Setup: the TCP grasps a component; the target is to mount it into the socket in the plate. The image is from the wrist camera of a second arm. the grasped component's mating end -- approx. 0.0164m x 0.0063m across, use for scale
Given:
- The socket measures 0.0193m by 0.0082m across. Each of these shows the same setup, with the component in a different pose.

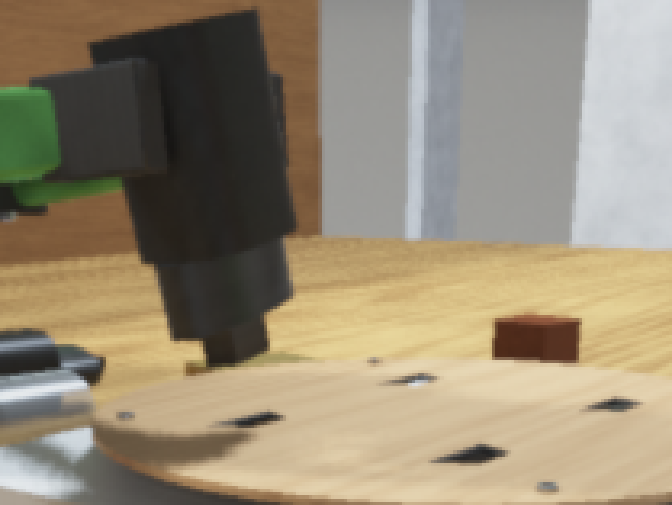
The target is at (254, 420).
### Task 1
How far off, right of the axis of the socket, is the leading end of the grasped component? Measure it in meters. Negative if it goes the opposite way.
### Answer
-0.0020

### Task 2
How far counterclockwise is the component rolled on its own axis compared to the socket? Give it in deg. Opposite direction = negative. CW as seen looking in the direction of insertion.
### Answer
-1

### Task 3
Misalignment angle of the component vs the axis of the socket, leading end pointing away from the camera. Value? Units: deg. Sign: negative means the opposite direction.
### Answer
5

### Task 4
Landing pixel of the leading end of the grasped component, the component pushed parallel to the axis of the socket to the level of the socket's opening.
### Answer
(246, 434)

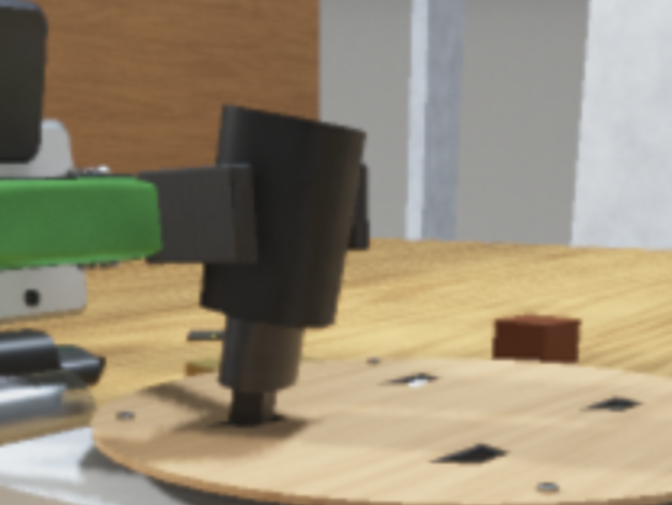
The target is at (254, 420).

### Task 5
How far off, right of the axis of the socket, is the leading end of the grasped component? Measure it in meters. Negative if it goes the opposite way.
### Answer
-0.0003

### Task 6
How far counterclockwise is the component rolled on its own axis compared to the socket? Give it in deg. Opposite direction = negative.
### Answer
22

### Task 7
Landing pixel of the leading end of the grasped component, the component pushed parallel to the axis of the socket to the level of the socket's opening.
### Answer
(253, 422)

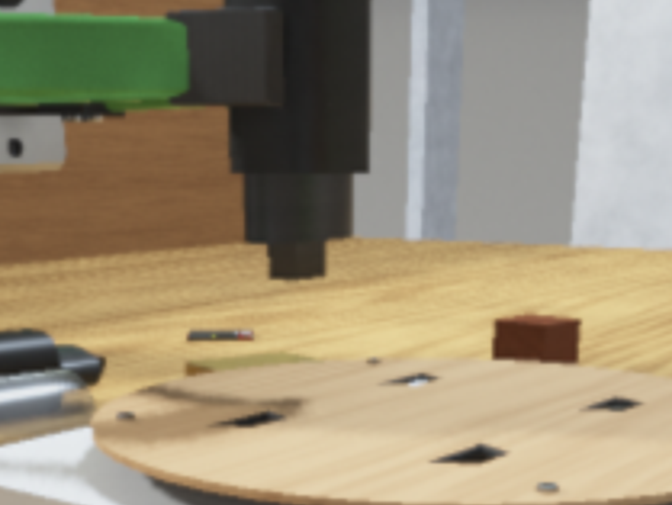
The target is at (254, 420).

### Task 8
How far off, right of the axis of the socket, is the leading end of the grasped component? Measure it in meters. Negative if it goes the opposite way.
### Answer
0.0113

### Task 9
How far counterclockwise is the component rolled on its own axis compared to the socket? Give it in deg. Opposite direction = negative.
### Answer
-1

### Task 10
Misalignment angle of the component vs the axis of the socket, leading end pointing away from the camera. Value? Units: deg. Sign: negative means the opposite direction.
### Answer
0

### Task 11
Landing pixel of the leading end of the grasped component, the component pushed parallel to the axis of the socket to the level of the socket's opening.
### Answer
(302, 400)

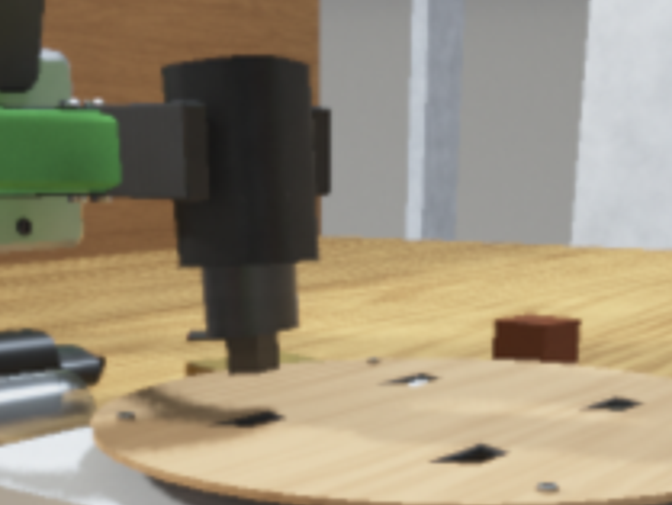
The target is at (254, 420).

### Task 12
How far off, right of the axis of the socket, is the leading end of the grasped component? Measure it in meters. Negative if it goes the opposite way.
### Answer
0.0009

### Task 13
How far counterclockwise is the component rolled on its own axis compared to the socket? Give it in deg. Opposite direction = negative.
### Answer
13

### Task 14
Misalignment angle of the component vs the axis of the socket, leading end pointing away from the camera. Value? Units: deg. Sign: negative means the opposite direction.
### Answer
-5

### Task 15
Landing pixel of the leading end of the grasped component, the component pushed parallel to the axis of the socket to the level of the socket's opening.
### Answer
(258, 416)

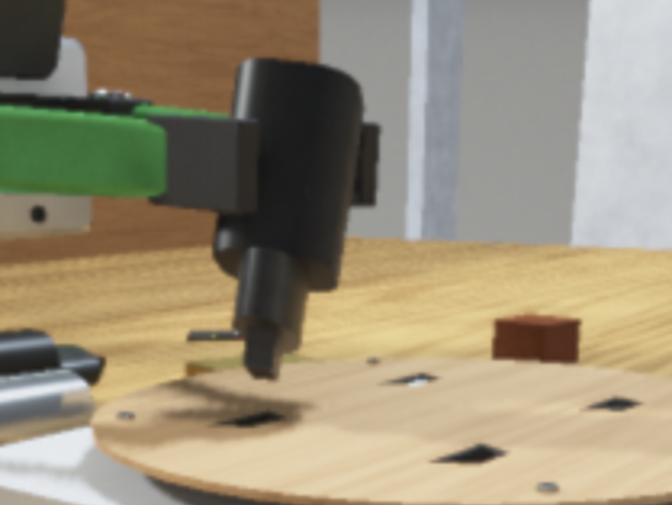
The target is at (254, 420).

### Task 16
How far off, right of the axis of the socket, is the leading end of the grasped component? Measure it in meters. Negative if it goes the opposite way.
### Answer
0.0018

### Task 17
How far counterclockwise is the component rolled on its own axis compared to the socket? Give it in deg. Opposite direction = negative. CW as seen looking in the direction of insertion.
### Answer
30

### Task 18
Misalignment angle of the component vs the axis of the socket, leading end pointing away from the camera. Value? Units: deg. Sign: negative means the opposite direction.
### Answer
-19

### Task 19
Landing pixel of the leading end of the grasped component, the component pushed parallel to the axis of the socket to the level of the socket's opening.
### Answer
(262, 419)

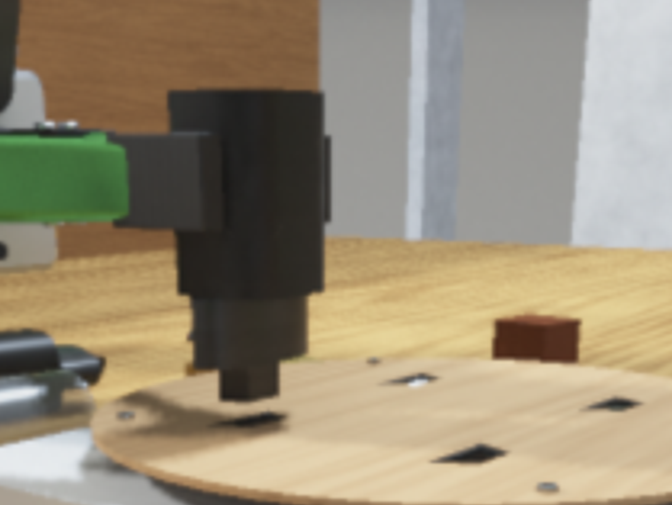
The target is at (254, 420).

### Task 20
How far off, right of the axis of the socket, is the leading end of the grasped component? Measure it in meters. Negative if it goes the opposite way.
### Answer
0.0000

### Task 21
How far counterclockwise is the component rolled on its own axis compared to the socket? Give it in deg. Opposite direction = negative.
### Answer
0

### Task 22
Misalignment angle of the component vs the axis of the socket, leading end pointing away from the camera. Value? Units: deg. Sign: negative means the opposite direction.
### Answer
0

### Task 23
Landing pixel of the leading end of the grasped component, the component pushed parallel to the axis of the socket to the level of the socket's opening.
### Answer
(254, 420)

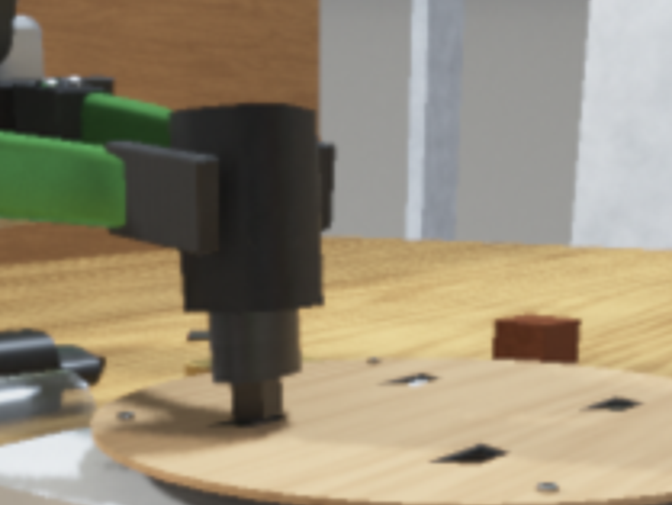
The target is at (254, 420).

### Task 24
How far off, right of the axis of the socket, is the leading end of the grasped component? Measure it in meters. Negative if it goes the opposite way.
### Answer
0.0015

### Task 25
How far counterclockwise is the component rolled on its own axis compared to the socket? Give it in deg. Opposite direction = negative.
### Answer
15

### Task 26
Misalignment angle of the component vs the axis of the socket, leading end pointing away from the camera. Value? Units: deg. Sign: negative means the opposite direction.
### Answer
-5

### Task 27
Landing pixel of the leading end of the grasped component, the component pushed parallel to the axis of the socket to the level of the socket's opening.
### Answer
(261, 421)

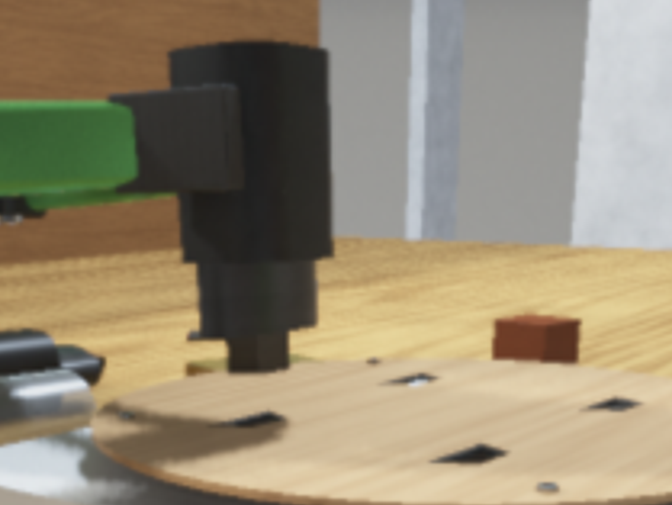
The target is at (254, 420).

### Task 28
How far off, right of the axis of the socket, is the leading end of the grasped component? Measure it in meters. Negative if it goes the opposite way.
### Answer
0.0022

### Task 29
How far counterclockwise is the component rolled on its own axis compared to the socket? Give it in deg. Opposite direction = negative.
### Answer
0

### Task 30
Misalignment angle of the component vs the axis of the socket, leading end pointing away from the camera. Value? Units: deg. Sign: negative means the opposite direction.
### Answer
-3

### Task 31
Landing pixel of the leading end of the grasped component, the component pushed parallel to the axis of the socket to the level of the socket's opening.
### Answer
(264, 426)
